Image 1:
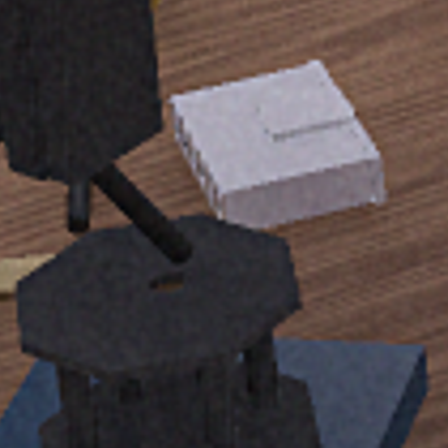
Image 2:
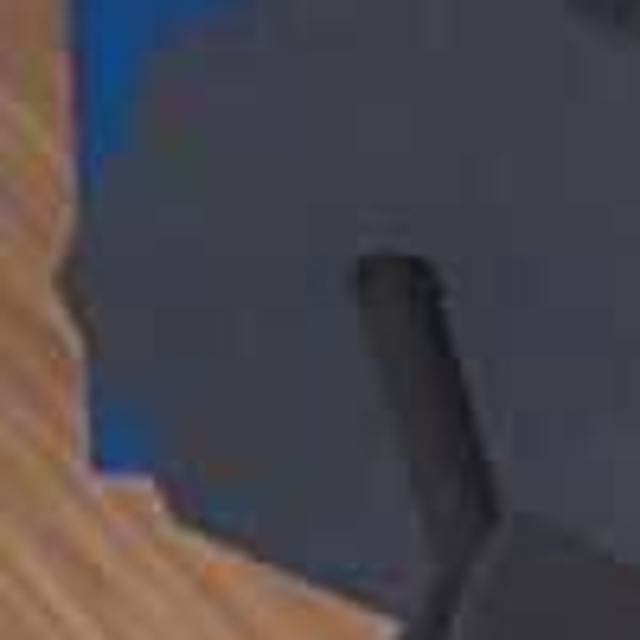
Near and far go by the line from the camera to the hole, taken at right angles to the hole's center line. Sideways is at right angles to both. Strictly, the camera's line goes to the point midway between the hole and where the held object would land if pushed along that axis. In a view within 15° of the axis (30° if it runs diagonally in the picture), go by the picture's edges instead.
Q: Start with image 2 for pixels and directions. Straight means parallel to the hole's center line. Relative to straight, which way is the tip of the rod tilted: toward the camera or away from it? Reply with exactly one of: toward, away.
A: toward
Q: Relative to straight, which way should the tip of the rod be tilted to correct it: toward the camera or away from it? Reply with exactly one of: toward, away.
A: away
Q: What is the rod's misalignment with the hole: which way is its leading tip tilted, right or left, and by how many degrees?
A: Left, 30 degrees
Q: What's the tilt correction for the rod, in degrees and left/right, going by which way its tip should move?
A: 30° right
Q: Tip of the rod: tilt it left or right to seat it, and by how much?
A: Right by 30°
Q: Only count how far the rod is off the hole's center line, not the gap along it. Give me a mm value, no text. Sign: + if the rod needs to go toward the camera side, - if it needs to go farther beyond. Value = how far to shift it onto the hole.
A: -4
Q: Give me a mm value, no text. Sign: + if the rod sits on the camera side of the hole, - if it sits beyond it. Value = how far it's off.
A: 4
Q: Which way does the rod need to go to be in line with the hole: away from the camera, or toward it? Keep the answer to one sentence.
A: It needs to go away from the camera.
